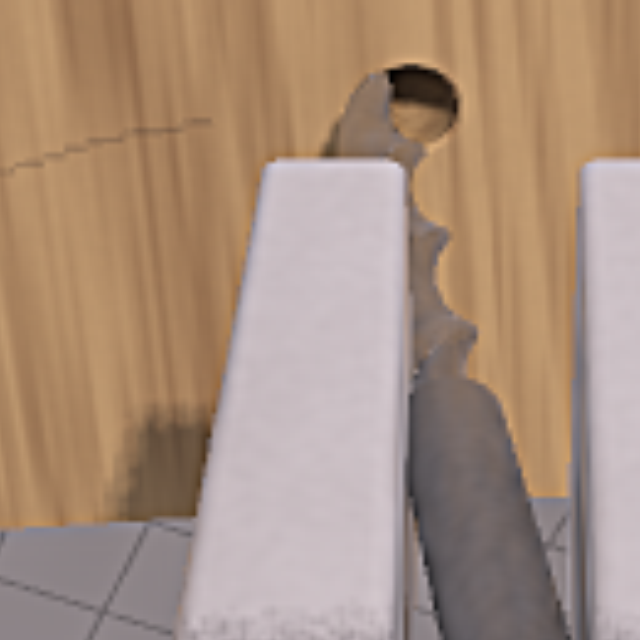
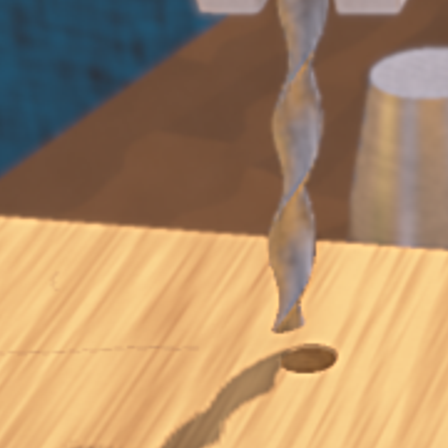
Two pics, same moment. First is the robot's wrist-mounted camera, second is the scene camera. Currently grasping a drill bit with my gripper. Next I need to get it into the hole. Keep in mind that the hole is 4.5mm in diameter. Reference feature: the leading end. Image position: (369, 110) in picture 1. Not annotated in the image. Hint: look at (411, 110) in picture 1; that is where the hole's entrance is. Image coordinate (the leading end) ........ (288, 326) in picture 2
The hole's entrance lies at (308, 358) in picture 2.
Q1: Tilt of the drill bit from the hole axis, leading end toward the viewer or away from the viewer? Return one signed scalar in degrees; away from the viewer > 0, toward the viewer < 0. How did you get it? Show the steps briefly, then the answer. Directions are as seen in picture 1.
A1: If it were straight, the drill bit would be seen about 30° from end-on
It's seen about 20° from end-on
Its back end leans 30 - 20 = 10° toward the viewer, so its leading end points away from the viewer
So: 10

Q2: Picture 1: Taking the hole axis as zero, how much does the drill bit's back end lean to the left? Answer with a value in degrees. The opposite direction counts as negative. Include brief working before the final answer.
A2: Leading end at (369, 110)
30 mm back along its center line: (439, 381)
If it were straight, that would be at (392, 503)
The difference has a component of 55.2 px to the right
At about 26.46 px/mm, that's 55.2 / 26.46 = 2.1 mm
Its back end leans asin(2.1 / 30) = 4° that way, so its leading end points to the left
So: -4

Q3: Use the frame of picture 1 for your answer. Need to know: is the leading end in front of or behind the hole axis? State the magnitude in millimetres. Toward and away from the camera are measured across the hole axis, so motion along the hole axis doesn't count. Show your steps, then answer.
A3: Picture 1: leading end at (369, 110), hole at (411, 110)
Picture 2: leading end at (288, 326), hole at (308, 358)
Let g be the gap along the axis, d the offset away from picture 1's camera, and s the offset to the right in picture 1
s ≈ -1.9 mm
In picture 1 it looks -0.1 mm out along the axis: 0.5 g + 0.87 d + 0.01 s = -0.1
In picture 2 it looks 2.7 mm out along the axis: 0.87 g - 0.46 d - 0.15 s = 2.7
Solving: g = 2.1 mm, d = -1.3 mm
So: In front, 1.3 mm

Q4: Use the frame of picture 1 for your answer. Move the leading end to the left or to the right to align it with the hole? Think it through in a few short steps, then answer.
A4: Leading end at (369, 110), hole at (411, 110)
Gap along the axis ≈ 2.1 mm
Pushed straight in, it lands at (368, 88)
Its miss has a component of 41.0 px to the left
Scale that way ≈ 21.18 px/mm
Offset = 41.0 / 21.18 = 1.9 mm
So: Right
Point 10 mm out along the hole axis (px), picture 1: (420, 223)
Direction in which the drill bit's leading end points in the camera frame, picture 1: [-0.12, -0.45, 0.88]
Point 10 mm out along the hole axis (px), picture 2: (299, 248)
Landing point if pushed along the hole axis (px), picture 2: (290, 348)
